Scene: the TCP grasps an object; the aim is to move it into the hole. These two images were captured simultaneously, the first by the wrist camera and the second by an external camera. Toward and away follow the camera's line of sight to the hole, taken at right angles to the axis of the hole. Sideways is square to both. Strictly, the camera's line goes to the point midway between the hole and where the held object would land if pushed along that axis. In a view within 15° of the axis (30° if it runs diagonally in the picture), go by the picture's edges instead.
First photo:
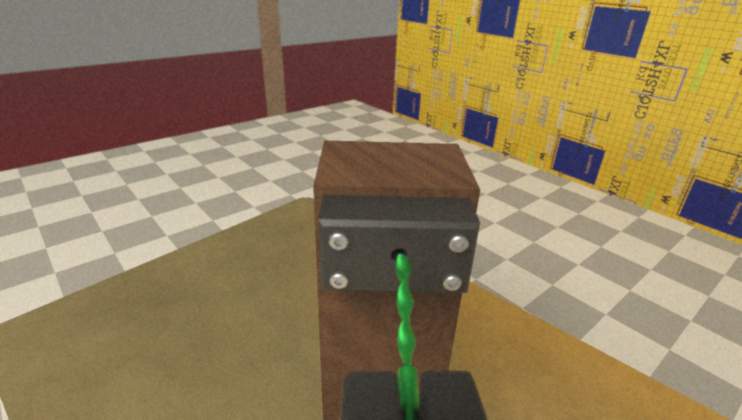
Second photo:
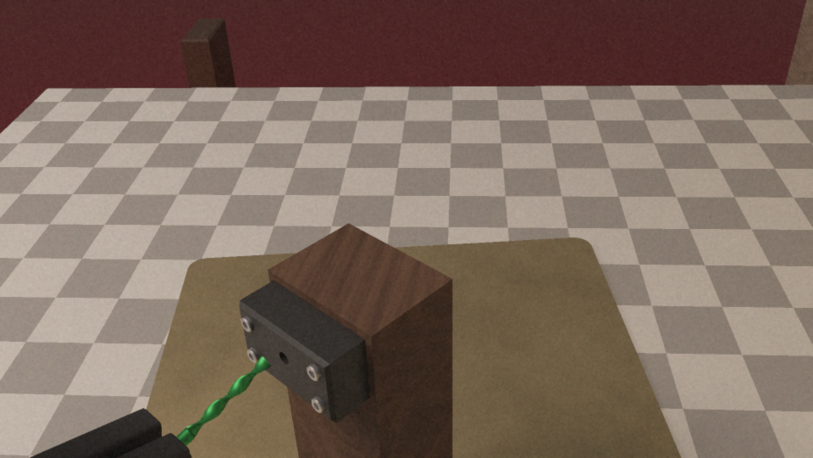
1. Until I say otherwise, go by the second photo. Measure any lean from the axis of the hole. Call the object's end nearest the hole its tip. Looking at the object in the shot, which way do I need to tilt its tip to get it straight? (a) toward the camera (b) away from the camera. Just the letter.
b
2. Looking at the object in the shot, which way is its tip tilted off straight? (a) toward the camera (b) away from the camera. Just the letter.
a
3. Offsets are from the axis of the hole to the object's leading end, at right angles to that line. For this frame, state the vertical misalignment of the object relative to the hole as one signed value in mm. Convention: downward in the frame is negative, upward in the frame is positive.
+2.2 mm
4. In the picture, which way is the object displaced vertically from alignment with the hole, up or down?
Up
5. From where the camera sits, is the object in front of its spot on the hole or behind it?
in front
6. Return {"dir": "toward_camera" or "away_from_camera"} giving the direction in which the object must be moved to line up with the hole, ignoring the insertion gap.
{"dir": "away_from_camera"}
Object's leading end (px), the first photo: (403, 258)
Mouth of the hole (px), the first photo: (399, 255)
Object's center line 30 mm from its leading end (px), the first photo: (407, 372)
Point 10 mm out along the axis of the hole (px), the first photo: (401, 278)
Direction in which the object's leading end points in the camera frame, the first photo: [0.02, -0.72, 0.69]
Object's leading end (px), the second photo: (266, 361)
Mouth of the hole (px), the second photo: (283, 358)
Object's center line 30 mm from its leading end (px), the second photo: (188, 434)
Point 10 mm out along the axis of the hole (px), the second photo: (257, 375)
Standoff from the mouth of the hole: 6.5 mm
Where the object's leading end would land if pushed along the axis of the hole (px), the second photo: (283, 349)
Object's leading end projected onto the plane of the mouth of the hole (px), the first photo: (401, 243)
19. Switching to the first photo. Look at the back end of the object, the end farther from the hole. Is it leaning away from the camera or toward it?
Away
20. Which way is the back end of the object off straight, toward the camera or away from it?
Away from the camera, by 16°.
